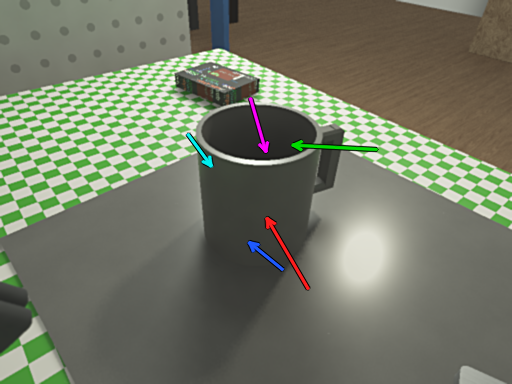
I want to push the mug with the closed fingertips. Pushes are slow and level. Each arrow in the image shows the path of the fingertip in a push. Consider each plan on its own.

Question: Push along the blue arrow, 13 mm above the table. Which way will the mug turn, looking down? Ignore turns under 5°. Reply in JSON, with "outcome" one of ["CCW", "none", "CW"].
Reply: {"outcome": "CW"}

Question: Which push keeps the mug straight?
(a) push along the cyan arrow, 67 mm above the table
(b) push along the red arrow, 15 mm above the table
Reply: (b)
